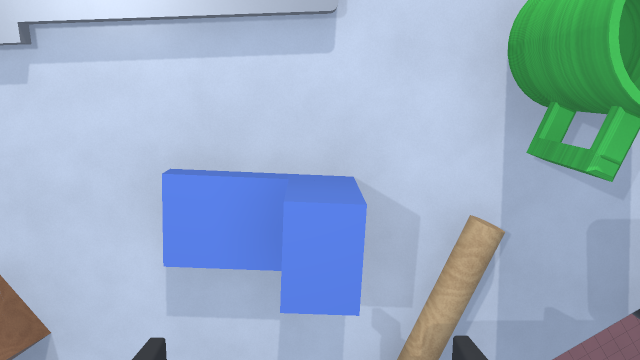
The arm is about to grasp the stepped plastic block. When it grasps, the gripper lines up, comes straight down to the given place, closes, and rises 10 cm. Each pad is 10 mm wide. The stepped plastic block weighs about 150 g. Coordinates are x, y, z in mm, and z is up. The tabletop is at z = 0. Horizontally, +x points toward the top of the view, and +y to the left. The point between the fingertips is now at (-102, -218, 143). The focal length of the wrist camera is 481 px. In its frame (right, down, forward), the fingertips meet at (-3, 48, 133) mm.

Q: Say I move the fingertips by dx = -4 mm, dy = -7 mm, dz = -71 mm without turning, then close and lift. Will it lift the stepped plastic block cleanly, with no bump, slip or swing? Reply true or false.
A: false

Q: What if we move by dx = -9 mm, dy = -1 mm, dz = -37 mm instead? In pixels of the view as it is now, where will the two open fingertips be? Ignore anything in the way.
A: (202, 318) and (424, 316)

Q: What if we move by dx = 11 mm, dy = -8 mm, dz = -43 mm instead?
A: (221, 260) and (440, 259)

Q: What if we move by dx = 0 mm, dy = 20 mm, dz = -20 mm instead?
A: (120, 319) and (370, 318)
